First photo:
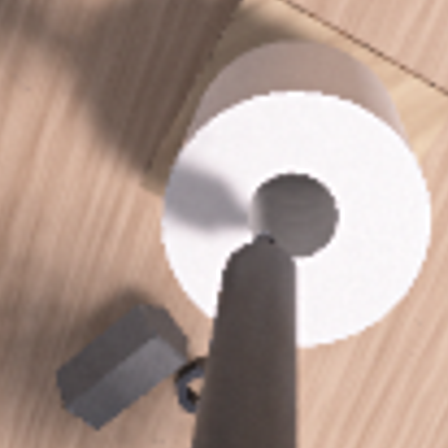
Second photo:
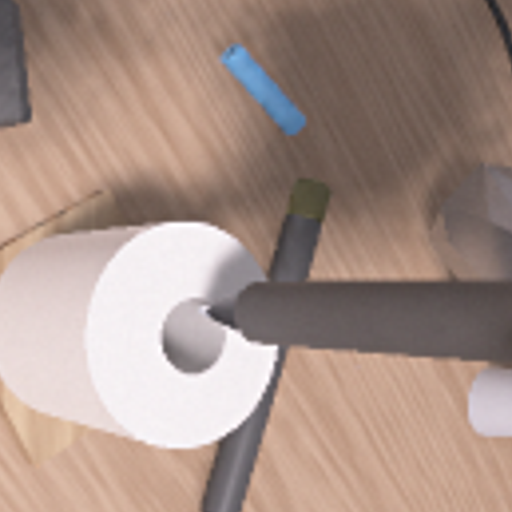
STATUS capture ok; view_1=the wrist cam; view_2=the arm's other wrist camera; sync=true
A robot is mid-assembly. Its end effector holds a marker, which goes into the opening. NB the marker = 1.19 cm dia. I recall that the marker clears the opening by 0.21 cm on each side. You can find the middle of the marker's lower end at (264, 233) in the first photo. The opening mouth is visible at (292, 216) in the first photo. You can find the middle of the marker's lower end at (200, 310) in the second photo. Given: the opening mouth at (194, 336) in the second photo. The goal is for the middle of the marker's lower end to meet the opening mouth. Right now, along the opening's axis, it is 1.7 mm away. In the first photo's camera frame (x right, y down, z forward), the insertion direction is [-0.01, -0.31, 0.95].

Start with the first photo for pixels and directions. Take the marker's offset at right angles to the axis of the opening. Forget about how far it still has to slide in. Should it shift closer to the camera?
Yes
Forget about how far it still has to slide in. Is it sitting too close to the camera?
No
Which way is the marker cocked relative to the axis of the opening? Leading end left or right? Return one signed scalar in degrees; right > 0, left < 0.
0
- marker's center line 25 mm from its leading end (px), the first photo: (259, 289)
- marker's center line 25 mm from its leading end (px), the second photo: (275, 313)
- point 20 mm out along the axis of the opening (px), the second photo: (251, 341)
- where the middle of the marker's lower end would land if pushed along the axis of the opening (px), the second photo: (196, 310)
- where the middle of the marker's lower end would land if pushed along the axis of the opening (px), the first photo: (264, 230)
